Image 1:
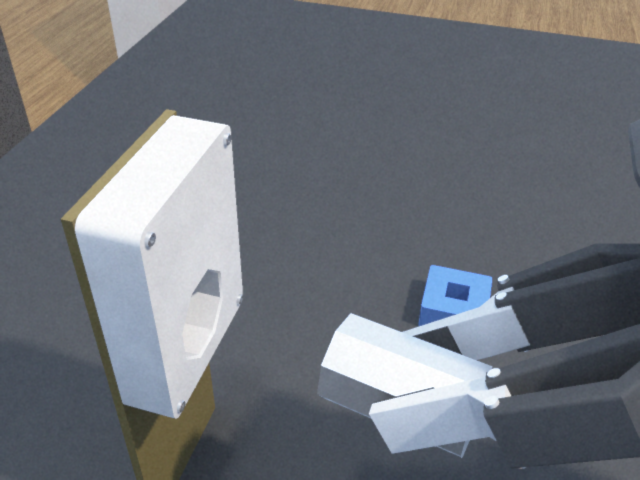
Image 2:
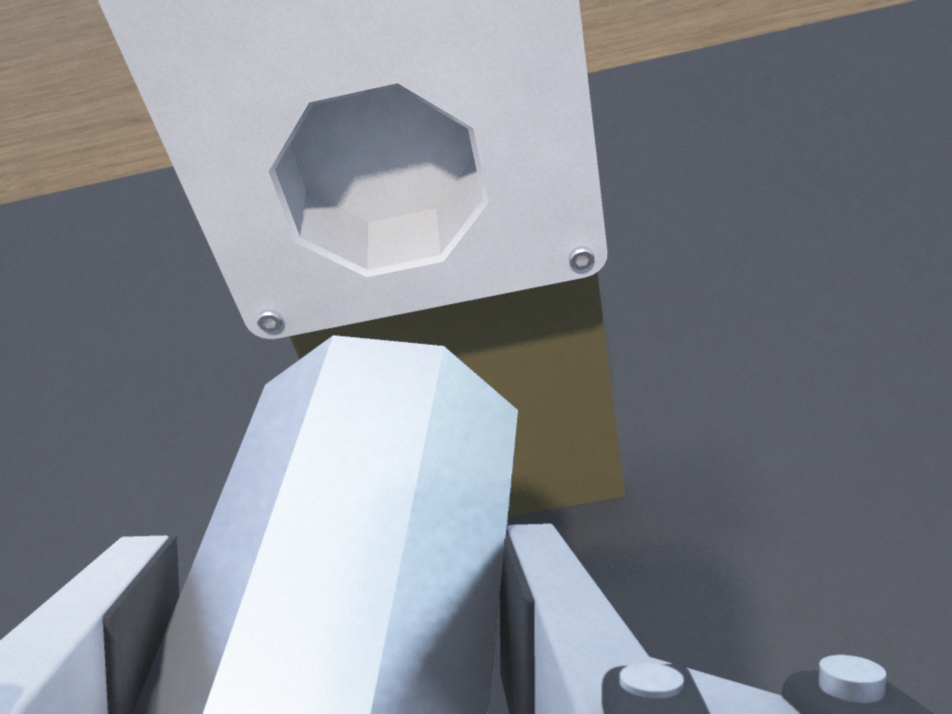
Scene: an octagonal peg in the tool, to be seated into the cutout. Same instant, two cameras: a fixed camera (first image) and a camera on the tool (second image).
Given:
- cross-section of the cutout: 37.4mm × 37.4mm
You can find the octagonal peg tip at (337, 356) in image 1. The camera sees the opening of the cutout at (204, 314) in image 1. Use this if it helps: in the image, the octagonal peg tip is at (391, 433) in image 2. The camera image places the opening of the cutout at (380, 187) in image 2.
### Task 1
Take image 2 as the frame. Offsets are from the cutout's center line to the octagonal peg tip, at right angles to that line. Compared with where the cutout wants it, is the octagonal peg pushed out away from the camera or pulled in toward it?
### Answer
Pushed out

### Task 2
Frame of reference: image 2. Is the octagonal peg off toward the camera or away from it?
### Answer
away

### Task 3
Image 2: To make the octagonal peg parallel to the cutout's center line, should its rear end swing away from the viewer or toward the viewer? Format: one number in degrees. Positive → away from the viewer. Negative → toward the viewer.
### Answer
-2

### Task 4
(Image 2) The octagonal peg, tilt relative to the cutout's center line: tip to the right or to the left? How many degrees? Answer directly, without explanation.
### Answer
10 degrees right

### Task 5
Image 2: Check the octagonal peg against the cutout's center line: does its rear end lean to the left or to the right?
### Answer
Left
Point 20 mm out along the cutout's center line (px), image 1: (247, 324)
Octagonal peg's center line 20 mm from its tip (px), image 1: (381, 373)
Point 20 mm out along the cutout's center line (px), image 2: (380, 244)
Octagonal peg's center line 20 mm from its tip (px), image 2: (365, 545)
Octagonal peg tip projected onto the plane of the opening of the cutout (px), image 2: (389, 215)
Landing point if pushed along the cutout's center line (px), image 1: (205, 324)

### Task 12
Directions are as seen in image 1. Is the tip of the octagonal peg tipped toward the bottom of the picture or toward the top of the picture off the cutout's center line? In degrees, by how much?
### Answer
8 degrees up

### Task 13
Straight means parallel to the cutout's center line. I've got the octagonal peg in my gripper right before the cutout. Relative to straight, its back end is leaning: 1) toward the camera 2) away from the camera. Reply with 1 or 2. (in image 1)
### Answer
1
